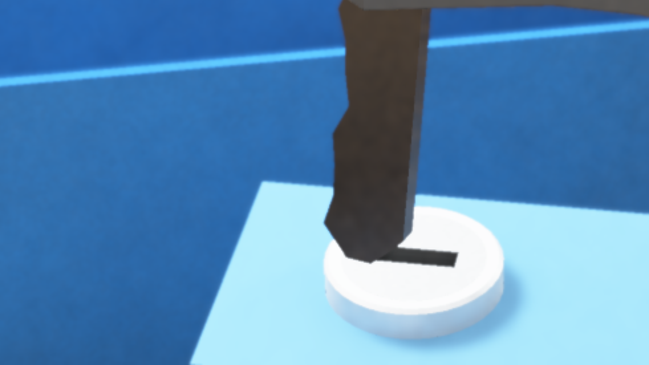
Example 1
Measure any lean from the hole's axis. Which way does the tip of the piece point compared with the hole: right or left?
Left
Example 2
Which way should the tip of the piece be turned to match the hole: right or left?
Right
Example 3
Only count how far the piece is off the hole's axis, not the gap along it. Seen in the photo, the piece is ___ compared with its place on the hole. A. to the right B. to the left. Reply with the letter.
B
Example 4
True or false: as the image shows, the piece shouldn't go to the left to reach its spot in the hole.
True
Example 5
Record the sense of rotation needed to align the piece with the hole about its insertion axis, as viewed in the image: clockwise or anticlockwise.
anticlockwise
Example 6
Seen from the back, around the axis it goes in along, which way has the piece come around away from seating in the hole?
Clockwise
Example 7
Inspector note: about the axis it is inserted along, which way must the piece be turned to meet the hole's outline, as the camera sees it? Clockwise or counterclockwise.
counterclockwise
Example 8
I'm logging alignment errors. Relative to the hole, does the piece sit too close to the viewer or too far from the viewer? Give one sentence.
It sits too close to the viewer.
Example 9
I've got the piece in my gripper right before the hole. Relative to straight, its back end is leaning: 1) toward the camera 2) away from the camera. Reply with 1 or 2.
2
